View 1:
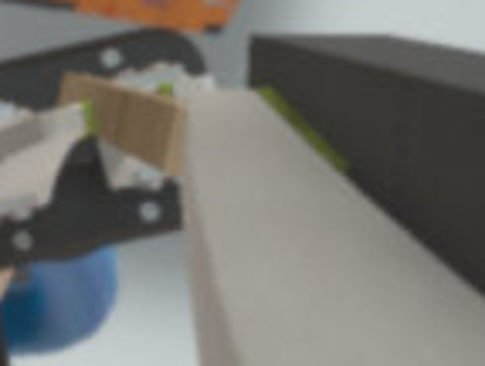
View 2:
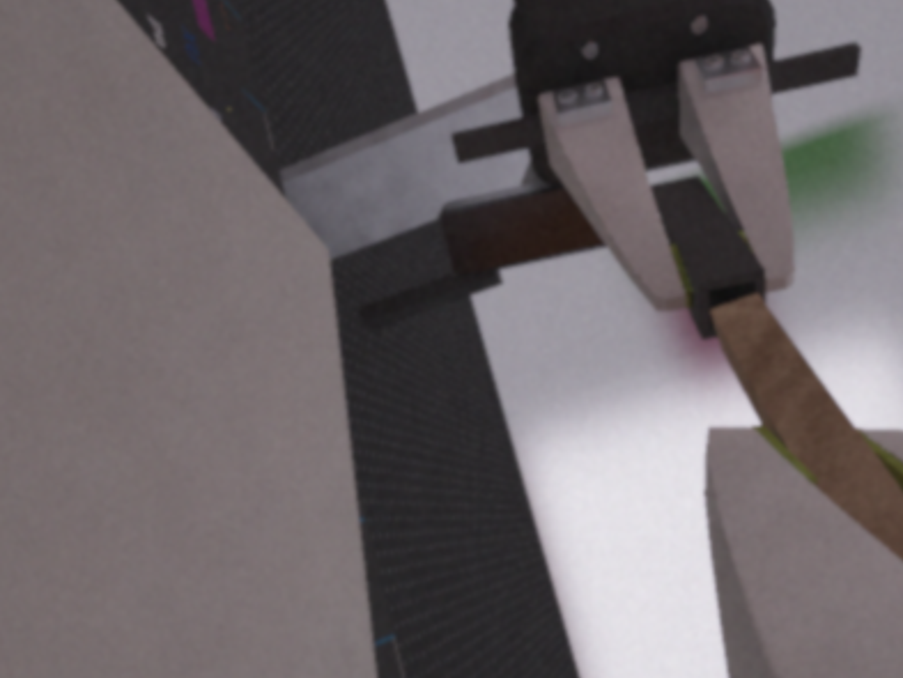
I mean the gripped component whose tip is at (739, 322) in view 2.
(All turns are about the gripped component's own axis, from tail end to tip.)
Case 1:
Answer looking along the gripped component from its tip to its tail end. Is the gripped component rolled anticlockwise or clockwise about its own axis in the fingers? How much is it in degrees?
Clockwise, 23°
